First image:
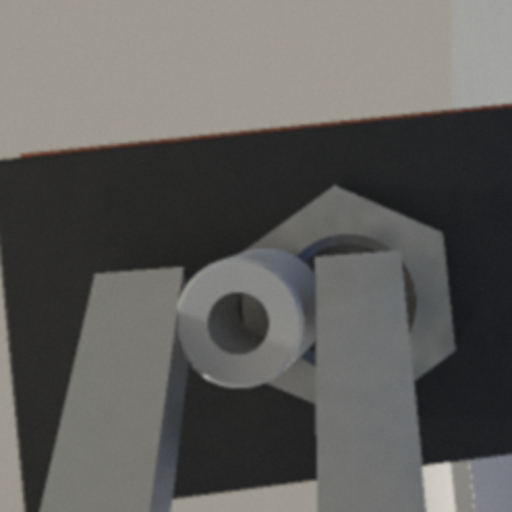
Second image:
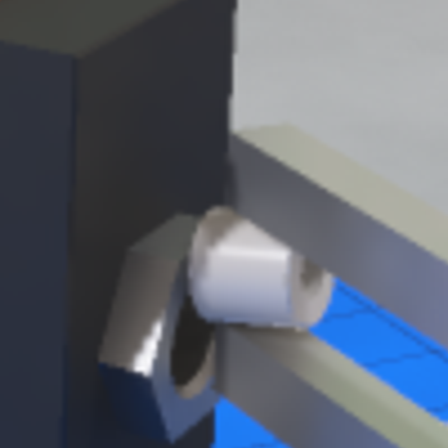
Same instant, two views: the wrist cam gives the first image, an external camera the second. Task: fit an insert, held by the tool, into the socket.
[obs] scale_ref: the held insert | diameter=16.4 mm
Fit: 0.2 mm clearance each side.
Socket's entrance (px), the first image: (346, 303)
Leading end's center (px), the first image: (266, 307)
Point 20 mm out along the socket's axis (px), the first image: (344, 320)
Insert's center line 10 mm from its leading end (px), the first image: (248, 317)
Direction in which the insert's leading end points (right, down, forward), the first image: [0.04, 0.02, 1.00]
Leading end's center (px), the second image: (214, 263)
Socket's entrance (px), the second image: (200, 333)
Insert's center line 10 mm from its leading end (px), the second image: (276, 269)
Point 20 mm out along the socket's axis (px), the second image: (324, 363)
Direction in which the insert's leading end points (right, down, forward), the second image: [-0.88, -0.07, 0.48]
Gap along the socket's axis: 1.3 mm
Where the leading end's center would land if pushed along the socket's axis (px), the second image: (206, 262)
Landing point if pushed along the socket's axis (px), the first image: (266, 306)
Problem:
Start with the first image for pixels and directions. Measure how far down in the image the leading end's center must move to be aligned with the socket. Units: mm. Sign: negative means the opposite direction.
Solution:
-0.3
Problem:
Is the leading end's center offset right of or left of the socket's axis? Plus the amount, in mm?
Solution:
11.2 mm left
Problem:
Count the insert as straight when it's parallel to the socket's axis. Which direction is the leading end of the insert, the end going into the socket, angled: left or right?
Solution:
right
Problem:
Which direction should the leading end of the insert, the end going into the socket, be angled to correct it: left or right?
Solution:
left
